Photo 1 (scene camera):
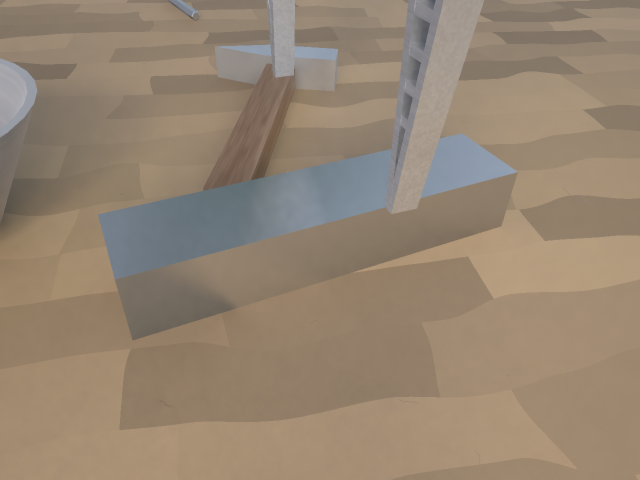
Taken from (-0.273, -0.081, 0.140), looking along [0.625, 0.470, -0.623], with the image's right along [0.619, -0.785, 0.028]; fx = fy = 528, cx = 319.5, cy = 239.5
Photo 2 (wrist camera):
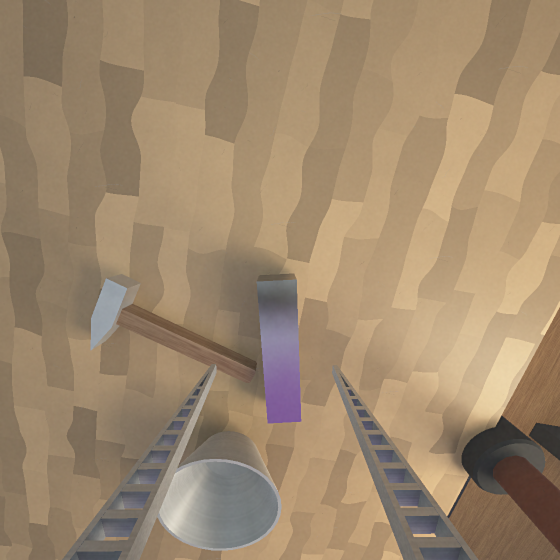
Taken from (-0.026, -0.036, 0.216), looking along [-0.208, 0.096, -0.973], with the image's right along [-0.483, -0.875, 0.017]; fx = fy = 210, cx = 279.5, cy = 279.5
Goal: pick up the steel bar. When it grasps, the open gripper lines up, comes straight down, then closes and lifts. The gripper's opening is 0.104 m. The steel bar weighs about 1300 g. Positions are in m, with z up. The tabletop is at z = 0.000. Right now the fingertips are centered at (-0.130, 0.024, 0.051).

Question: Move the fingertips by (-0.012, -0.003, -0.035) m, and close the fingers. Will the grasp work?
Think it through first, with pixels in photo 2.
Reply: Open fingertips: (234, 354) and (331, 354)
Their height above the table: 0.016 m
Way in: clear.
The fingers overlap it by 0.012 m from their tips.
Width at the pads: 0.037 m
Once gripped, the pads press on it head-on.
Weight: about 1300 g
Center of mass: (280, 350), 0.004 m horizontally from the middle of where it's gripped
The pads can hold that.
Answer: Yes

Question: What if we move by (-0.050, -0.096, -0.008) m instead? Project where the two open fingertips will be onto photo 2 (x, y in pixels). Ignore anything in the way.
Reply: (335, 359) and (445, 360)

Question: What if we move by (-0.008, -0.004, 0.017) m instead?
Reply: (220, 387) and (346, 387)

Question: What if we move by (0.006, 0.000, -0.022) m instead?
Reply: (218, 349) and (323, 350)

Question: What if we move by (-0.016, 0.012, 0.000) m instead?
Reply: (214, 386) and (328, 387)

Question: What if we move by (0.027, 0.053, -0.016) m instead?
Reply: (159, 360) and (267, 360)

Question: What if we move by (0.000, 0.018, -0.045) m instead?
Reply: (213, 349) and (307, 350)
